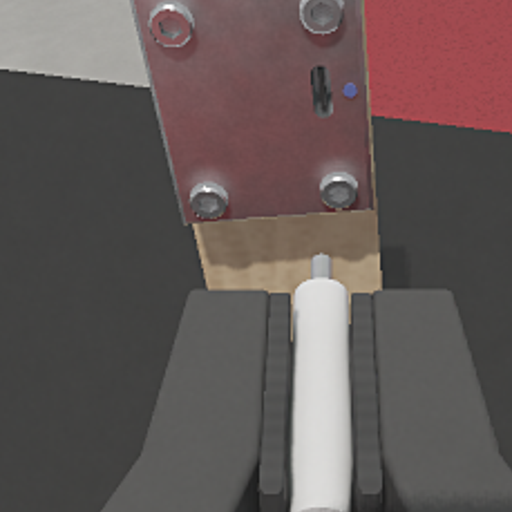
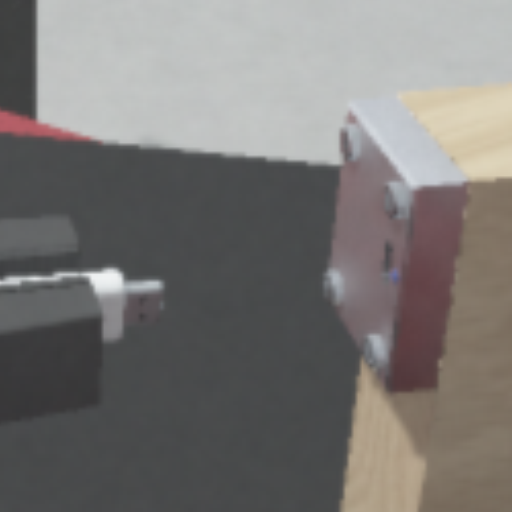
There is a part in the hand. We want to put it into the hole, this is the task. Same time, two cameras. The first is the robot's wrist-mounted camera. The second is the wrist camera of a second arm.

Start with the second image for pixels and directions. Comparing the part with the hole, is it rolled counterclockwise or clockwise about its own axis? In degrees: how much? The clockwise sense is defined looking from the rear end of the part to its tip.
5 degrees clockwise
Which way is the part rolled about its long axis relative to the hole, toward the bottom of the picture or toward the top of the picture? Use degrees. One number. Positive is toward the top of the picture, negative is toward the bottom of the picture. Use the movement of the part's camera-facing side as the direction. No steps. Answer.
-5
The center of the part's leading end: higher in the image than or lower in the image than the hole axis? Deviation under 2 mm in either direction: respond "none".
lower
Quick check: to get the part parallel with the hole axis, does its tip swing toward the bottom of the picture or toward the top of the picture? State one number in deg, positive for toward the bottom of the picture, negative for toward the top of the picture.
-1
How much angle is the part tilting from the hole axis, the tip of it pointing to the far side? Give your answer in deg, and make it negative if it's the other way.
0
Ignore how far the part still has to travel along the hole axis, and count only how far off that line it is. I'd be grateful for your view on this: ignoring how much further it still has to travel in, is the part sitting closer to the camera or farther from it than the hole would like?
farther
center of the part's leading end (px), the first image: (321, 280)
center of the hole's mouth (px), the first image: (321, 92)
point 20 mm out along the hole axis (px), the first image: (321, 165)
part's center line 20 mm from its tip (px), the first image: (320, 400)
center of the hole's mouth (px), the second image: (387, 263)
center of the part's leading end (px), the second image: (159, 301)
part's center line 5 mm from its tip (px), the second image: (131, 304)
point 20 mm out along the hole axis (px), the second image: (275, 274)
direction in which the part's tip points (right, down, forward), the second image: [0.98, -0.08, 0.18]
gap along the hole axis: 40.1 mm
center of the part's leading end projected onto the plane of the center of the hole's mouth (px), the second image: (384, 278)
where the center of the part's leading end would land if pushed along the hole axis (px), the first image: (321, 112)
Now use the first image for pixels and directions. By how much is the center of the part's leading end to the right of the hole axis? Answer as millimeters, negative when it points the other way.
0.0
